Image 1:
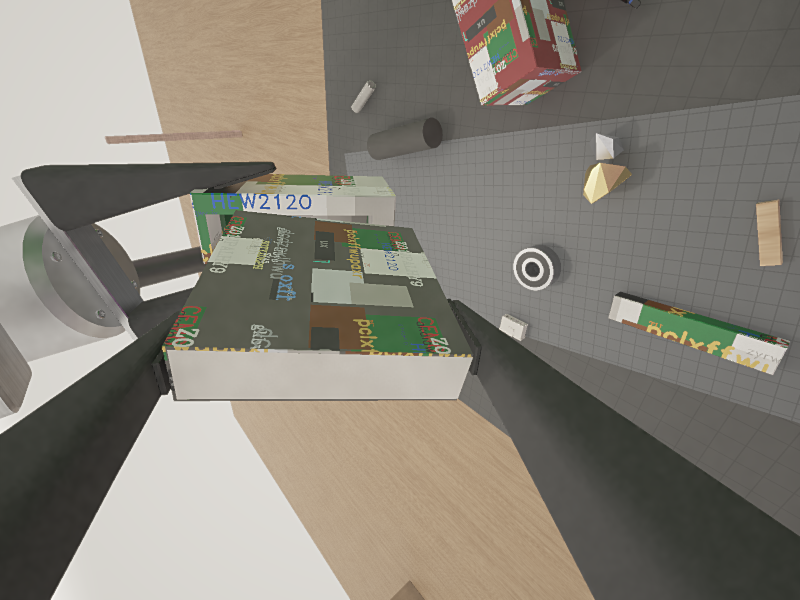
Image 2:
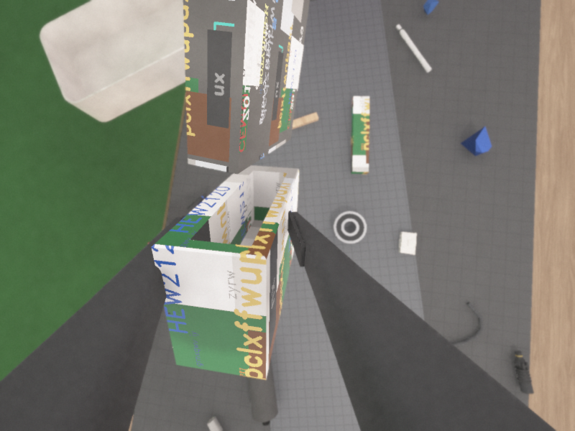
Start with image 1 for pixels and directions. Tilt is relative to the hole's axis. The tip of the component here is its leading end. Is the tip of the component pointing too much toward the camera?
Yes
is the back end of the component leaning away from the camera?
yes
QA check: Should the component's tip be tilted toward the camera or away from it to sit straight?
The tip should be tilted 6° away from the camera.
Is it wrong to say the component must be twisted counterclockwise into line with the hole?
No
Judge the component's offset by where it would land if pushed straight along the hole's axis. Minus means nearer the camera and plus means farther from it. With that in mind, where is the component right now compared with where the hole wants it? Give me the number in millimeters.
-6.8 mm
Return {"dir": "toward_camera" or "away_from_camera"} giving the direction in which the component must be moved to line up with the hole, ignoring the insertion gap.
{"dir": "away_from_camera"}
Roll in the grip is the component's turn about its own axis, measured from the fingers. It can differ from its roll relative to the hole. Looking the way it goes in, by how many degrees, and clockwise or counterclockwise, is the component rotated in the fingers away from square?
It's rotated 6° clockwise away from square.
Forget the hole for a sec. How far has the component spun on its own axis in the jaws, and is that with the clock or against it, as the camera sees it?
6 degrees with the clock
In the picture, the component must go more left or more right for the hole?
More left
